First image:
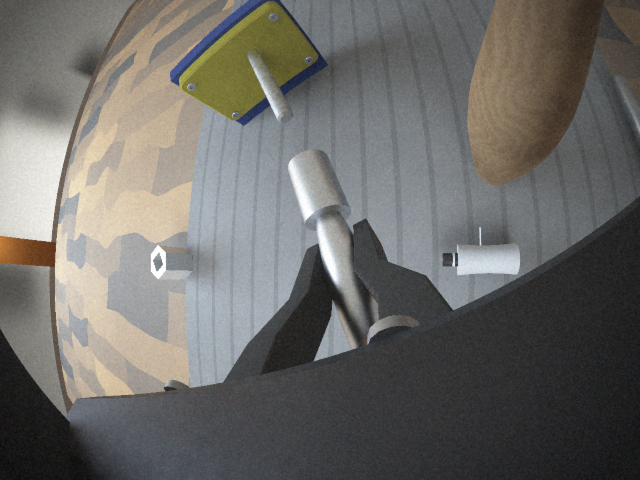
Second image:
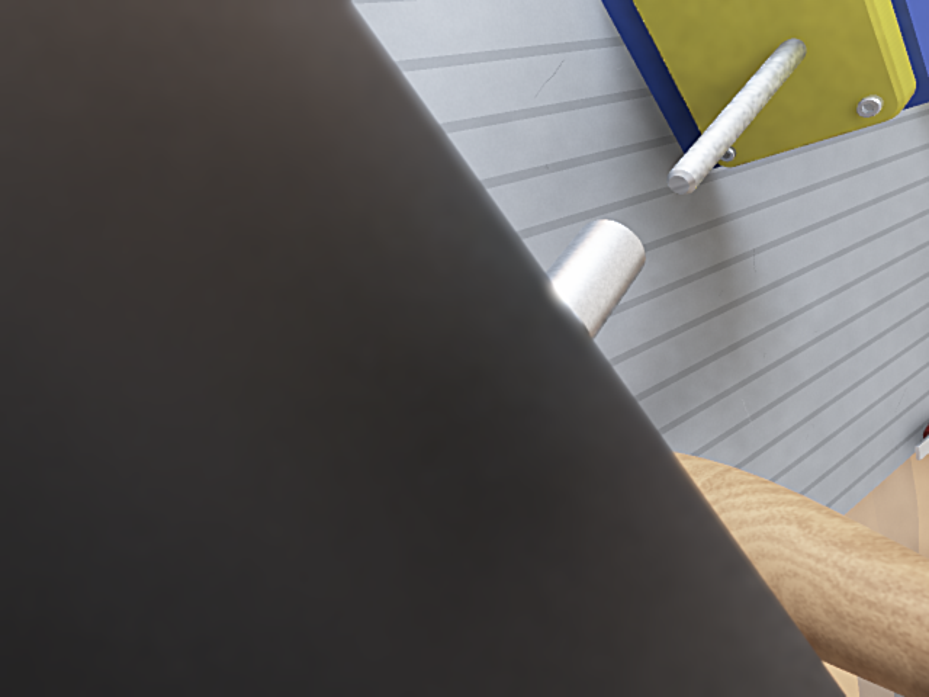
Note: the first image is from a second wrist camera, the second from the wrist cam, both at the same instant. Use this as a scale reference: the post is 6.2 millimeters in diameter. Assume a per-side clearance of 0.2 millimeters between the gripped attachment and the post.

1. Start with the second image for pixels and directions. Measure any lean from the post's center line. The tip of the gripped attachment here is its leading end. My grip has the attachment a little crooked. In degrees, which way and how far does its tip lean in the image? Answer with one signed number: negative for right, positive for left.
3°

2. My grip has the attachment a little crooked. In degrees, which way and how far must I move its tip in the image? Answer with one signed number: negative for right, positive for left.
-3°

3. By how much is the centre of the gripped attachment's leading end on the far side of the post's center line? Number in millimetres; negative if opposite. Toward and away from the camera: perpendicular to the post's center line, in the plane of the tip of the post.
1.9

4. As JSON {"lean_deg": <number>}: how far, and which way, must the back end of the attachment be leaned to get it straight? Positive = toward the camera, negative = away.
{"lean_deg": -9}

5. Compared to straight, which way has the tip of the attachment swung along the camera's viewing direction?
Away from the camera

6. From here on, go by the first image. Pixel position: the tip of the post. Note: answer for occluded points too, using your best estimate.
[286, 118]

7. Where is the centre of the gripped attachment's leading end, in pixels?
[308, 164]

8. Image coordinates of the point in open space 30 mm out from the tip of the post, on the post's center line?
[317, 182]

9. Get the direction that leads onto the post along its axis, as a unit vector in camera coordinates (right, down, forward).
[-0.38, -0.88, 0.28]

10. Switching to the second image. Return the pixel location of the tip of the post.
[678, 184]

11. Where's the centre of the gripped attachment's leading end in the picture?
[610, 250]

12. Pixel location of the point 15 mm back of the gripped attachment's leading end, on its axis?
[573, 299]

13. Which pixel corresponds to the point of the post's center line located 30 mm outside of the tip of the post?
[594, 284]

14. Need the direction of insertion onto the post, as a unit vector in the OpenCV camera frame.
[0.65, -0.72, 0.25]

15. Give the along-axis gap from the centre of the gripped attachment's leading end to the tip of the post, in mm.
20.7 mm

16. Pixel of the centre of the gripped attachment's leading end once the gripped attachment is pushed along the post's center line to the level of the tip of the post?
[666, 184]

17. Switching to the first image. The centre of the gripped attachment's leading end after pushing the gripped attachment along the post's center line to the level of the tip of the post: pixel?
[288, 122]

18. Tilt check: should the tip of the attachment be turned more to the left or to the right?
left

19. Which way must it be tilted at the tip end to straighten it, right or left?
left
